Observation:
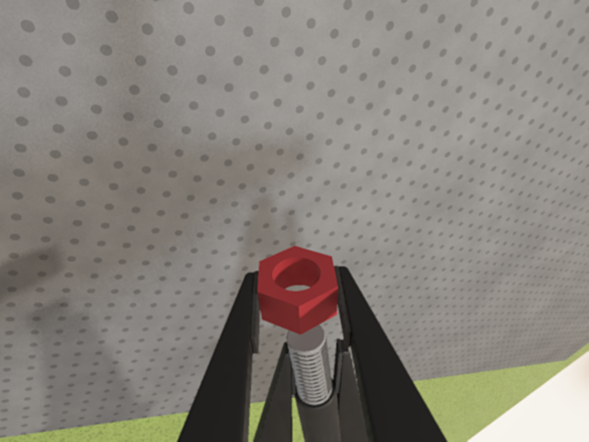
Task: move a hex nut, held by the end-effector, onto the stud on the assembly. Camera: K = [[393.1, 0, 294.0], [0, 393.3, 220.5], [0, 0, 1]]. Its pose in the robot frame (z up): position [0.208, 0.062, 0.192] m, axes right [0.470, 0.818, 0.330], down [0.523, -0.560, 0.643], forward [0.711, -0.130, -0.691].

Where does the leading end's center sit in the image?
x=298, y=301

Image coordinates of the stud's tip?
x=305, y=335

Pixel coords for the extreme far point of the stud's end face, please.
x=303, y=321

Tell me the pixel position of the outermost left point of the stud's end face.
x=287, y=338

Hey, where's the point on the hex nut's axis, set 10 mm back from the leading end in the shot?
x=297, y=281

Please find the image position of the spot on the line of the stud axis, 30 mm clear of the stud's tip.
x=296, y=279

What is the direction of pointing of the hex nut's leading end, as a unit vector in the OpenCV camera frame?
[0.05, 0.82, 0.58]

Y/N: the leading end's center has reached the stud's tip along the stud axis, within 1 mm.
No

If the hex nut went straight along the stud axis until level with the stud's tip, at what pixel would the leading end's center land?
x=304, y=339

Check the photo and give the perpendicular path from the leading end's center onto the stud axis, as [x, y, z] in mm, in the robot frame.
[0.7, 0.8, -1.7]

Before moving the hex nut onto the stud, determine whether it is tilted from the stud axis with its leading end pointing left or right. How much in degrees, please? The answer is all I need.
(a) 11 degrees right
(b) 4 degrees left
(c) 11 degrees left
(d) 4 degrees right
b

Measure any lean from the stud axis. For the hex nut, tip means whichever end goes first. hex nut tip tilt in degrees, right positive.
-4

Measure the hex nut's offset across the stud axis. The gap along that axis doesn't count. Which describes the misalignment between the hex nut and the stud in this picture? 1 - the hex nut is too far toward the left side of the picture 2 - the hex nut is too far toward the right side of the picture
1

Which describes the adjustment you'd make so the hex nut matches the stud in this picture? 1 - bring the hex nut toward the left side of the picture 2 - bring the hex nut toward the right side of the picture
2

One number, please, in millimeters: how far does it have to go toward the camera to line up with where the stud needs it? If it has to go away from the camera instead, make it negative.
-1.9 mm

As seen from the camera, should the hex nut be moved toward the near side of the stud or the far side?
far

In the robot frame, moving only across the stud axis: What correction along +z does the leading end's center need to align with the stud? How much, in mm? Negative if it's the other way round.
-1.7

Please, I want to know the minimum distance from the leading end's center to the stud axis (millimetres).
2.0
